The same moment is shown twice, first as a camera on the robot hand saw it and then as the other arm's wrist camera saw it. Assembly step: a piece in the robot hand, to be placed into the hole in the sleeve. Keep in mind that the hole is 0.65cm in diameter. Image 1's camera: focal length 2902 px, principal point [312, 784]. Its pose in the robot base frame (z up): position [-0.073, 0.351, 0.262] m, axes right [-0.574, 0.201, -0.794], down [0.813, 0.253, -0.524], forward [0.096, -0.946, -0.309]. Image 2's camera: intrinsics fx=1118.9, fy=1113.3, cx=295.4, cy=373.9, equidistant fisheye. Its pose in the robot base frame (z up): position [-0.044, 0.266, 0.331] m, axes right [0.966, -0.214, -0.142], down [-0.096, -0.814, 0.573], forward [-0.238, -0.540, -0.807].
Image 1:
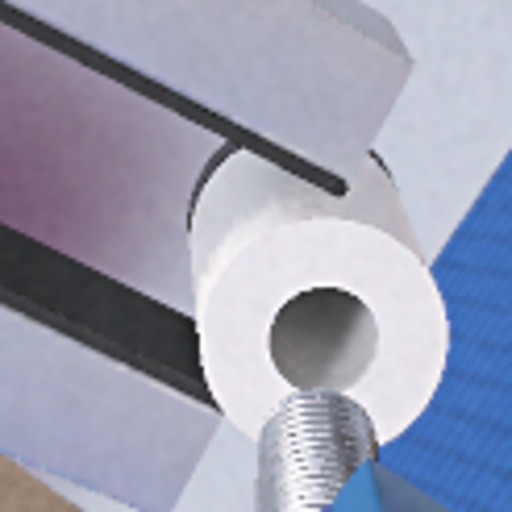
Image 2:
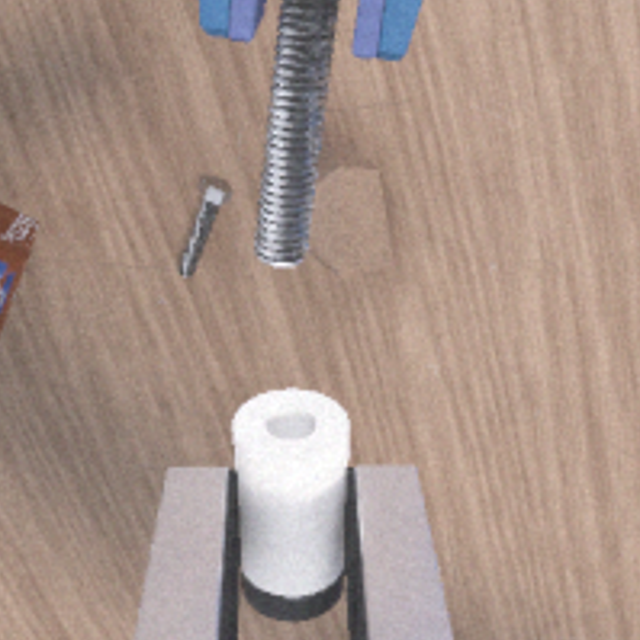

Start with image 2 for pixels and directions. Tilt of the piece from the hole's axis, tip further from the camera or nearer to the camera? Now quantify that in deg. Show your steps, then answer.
Tip at [279, 254]
20 mm back along its center line: [300, 84]
If it were straight, that would be at [277, 82]
The difference has a component of 0.8 px nearer to the camera
At about 3.56 px/mm, that's 0.8 / 3.56 = 0.2 mm
Its rear end leans asin(0.2 / 20) = 1° that way, so its tip points further from the camera
Final answer: 1° further
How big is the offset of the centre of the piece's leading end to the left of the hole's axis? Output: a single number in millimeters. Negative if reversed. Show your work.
Tip at [279, 254], hole at [291, 424]
Gap along the axis ≈ 25.9 mm
Pushed straight in, it lands at [282, 438]
Its miss has a component of 8.3 px to the left
Scale that way ≈ 8.15 px/mm
Offset = 8.3 / 8.15 = 1.0 mm
Final answer: 1.0
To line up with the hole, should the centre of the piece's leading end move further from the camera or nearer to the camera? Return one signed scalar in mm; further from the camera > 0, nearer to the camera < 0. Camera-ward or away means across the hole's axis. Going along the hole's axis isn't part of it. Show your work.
Image 2: tip at [279, 254], hole at [291, 424]
Image 1: tip at [318, 441], hole at [324, 341]
Let g be the gap along the axis, d the offset away from image 2's camera, and s the offset to the right in image 2
s ≈ -1.0 mm
In image 2 it looks 18.4 mm out along the axis: 0.78 g + 0.62 d = 18.4
In image 1 it looks -1.5 mm across the axis (right is positive): 0.75 d - 0.67 s = -1.5
Solving: g = 25.9 mm, d = -2.9 mm
Final answer: 2.9
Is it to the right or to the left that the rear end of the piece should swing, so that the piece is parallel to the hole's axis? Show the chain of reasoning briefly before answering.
Tip at [279, 254]
20 mm back along its center line: [300, 84]
If it were straight, that would be at [277, 82]
The difference has a component of 22.8 px to the right
At about 10.05 px/mm, that's 22.8 / 10.05 = 2.3 mm
Its rear end leans asin(2.3 / 20) = 7° that way, so its tip points to the left
Final answer: Left
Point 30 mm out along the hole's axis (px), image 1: [366, 511]
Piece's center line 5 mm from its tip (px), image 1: [318, 482]
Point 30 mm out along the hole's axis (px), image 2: [288, 208]
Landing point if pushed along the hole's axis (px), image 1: [288, 303]
